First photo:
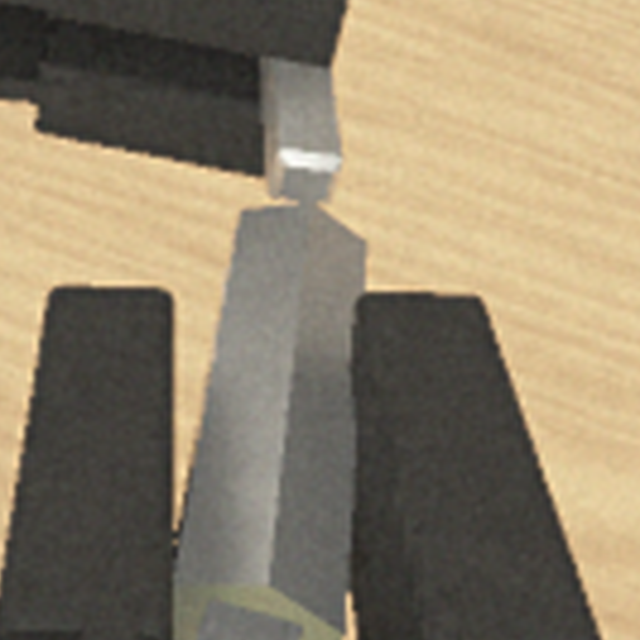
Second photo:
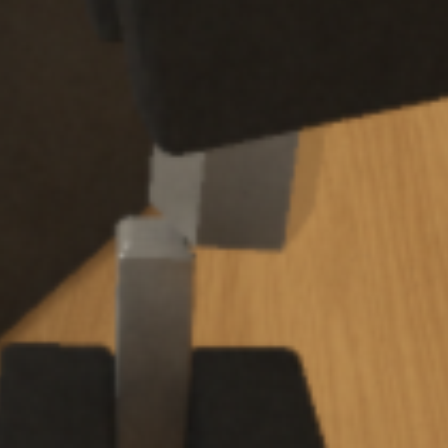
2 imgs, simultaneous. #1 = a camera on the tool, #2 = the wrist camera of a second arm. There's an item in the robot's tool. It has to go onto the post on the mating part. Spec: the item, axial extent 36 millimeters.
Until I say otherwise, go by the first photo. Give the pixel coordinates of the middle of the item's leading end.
(296, 247)
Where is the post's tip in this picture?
(305, 184)
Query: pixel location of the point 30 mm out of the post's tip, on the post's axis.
(329, 485)
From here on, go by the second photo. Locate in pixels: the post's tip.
(155, 229)
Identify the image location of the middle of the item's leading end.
(231, 208)
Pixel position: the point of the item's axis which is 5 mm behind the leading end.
(236, 158)
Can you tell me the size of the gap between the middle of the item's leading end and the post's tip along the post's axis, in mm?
2.0 mm
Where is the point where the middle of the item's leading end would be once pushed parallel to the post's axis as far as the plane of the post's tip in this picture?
(230, 229)
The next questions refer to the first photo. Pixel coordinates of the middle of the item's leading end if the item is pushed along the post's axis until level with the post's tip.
(295, 231)
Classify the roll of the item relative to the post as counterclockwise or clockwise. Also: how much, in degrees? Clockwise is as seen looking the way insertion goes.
Clockwise, 1 degree
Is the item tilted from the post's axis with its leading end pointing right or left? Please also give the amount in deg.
Right, 8 degrees
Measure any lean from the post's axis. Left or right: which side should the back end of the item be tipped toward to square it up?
Right
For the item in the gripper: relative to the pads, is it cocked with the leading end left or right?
Right
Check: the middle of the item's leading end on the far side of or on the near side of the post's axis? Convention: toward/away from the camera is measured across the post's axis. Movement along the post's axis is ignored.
Far side
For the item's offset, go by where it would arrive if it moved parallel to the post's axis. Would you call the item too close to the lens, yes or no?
No
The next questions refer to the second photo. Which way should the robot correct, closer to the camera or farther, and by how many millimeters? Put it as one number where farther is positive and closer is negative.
-1.0 mm
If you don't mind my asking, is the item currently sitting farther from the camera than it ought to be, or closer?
farther
